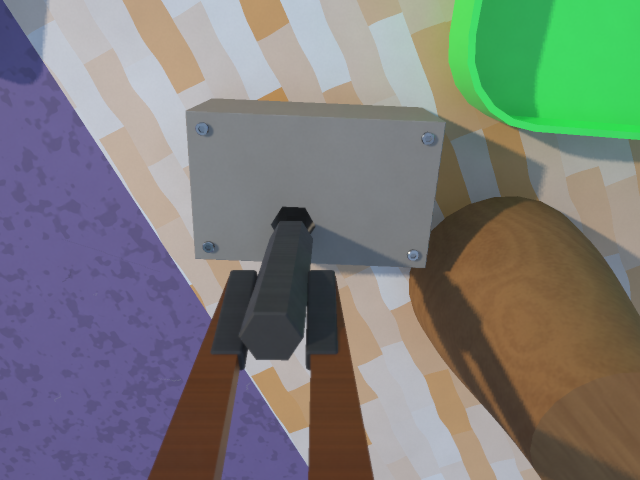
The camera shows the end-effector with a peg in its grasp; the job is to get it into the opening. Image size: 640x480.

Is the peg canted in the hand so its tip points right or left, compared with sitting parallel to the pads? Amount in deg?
Right, 1 degree
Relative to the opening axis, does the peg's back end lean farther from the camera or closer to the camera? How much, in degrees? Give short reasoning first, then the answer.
Tip at (291, 238)
50 mm back along its center line: (276, 311)
If it were straight, that would be at (279, 310)
The difference has a component of 0.9 px farther from the camera
At about 3.31 px/mm, that's 0.9 / 3.31 = 0.3 mm
Its back end leans asin(0.3 / 50) = 0° that way
Final answer: 0 degrees
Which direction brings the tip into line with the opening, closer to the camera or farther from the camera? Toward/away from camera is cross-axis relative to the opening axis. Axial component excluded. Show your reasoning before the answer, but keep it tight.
Tip at (291, 238), opening at (293, 225)
Gap along the axis ≈ 2.6 mm
Pushed straight in, it lands at (291, 235)
Its miss has a component of 9.9 px farther from the camera
Scale that way ≈ 2.56 px/mm
Offset = 9.9 / 2.56 = 3.9 mm
Final answer: Closer
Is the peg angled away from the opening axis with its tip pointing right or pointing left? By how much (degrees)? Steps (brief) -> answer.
Tip at (291, 238)
50 mm back along its center line: (276, 311)
If it were straight, that would be at (279, 310)
The difference has a component of 3.0 px left
At about 3.84 px/mm, that's 3.0 / 3.84 = 0.8 mm
Its back end leans asin(0.8 / 50) = 1° that way, so its tip points right
Final answer: Right, 1 degree
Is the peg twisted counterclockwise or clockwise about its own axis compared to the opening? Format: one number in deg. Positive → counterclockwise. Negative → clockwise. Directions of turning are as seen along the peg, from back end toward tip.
2
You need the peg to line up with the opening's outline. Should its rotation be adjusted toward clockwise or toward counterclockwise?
It should be adjusted toward clockwise.
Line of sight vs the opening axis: 21 degrees
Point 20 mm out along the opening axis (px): (289, 247)
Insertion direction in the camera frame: [0.01, -0.38, 0.92]
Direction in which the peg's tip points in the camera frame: [0.02, -0.38, 0.92]
